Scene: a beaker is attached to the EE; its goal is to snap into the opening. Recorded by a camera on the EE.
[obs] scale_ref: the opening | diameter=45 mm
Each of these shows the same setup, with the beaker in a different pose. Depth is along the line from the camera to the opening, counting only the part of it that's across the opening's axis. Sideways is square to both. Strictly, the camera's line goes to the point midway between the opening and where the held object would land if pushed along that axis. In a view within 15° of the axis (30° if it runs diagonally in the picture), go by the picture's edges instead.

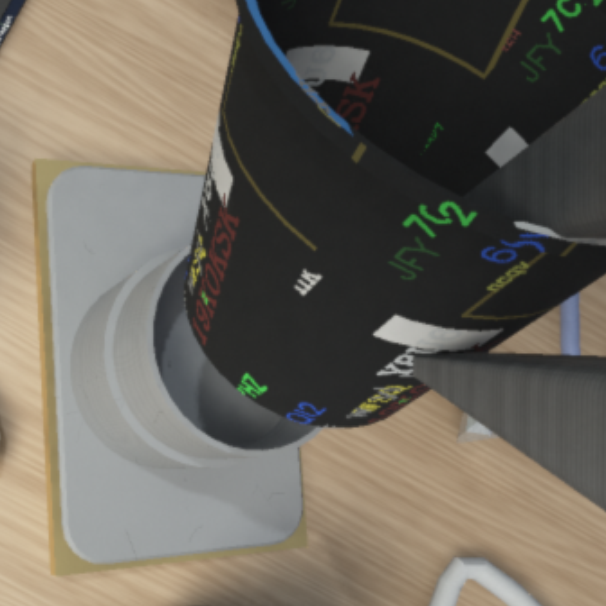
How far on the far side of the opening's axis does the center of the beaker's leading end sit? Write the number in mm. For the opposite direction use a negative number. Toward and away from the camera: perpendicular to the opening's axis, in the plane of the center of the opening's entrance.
-7.1
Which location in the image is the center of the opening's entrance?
(255, 340)

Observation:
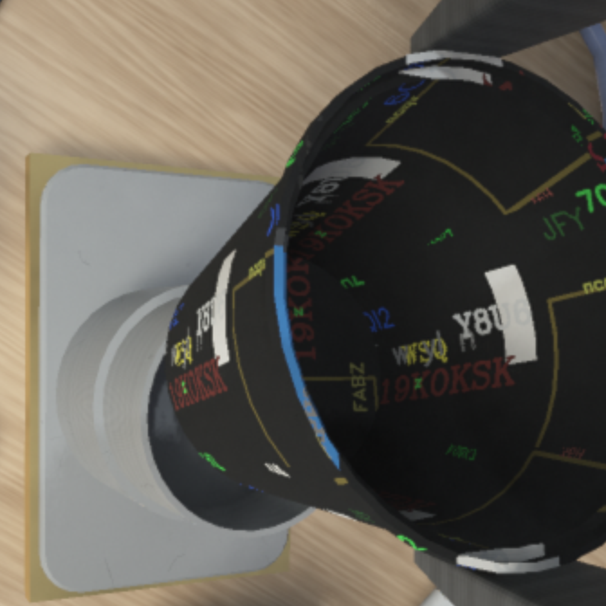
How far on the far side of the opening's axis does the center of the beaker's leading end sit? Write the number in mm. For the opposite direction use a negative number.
-4.4
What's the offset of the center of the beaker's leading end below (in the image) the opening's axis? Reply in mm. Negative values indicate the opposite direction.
-8.8
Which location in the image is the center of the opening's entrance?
(257, 414)

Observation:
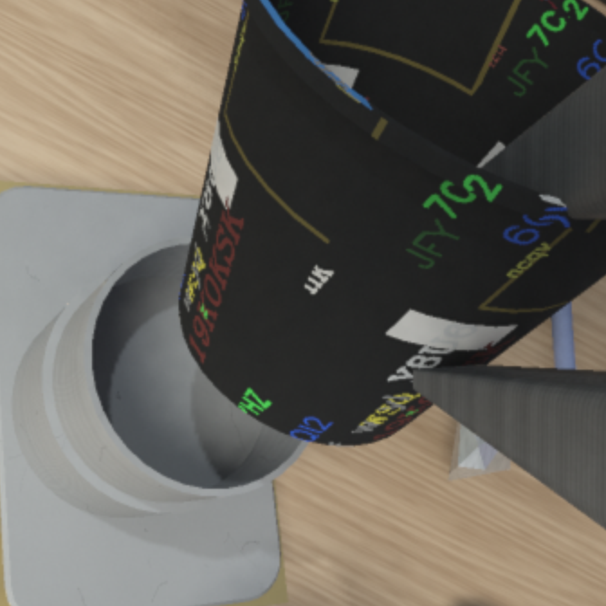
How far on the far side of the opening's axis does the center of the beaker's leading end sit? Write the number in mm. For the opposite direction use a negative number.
7.3
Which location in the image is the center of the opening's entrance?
(212, 363)

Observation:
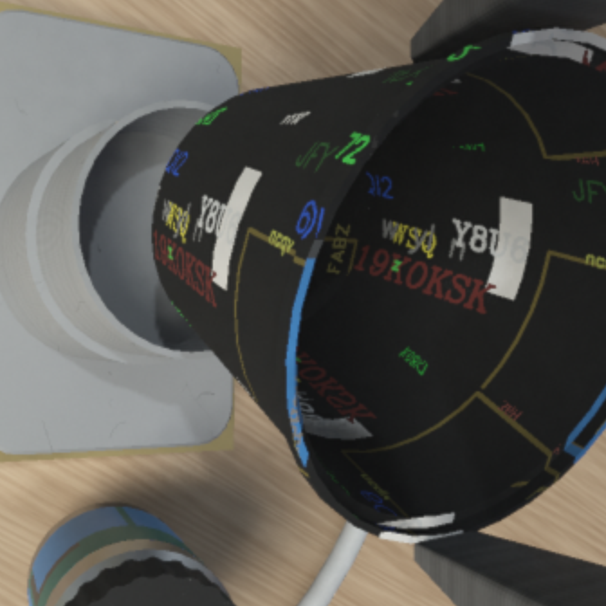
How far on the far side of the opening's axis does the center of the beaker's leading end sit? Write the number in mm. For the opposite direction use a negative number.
4.4
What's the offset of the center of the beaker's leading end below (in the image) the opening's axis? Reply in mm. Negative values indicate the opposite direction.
1.1
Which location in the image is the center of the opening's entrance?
(193, 231)

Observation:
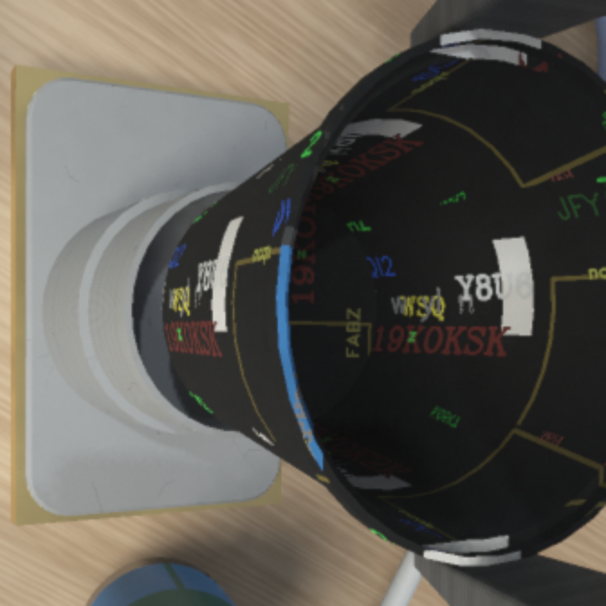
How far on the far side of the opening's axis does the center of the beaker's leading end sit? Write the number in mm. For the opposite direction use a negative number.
0.0
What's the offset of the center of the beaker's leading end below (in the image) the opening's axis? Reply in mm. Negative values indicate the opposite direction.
0.0
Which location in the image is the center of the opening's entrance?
(245, 311)

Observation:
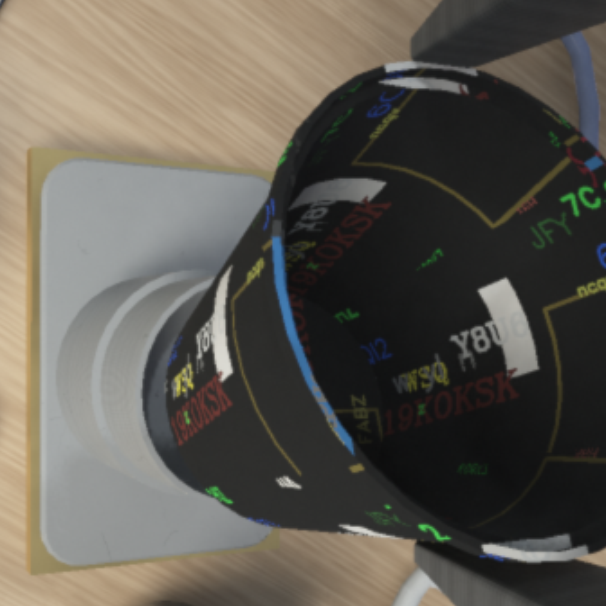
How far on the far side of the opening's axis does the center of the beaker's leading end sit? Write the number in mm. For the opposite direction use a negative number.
-6.0
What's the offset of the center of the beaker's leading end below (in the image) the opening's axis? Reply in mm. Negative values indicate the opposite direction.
1.1
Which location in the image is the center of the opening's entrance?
(245, 391)

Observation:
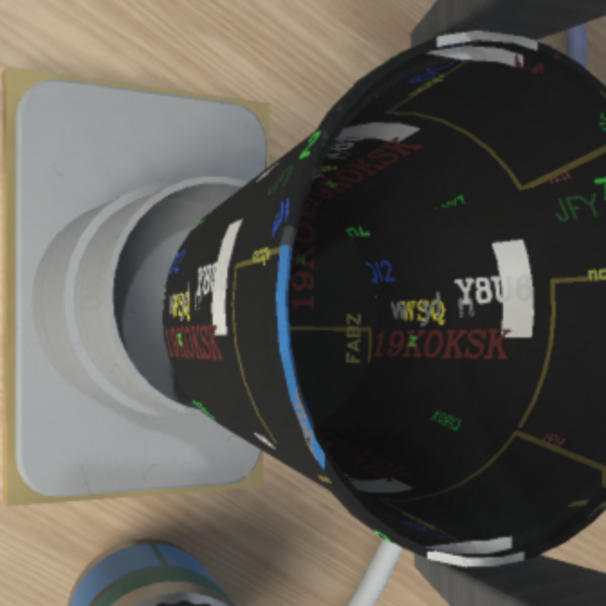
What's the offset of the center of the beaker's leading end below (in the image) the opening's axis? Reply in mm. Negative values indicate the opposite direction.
3.9
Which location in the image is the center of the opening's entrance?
(220, 298)

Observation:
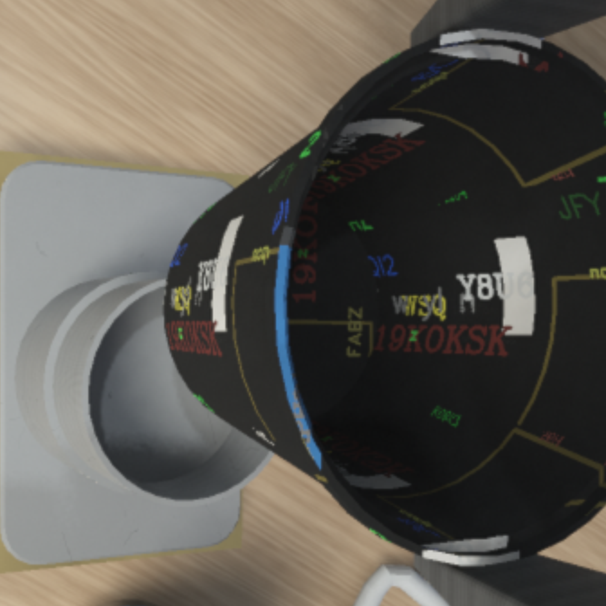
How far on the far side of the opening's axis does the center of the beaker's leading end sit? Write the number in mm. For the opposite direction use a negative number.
1.9
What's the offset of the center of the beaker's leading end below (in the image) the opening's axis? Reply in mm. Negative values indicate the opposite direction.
-16.5
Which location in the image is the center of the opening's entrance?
(193, 391)
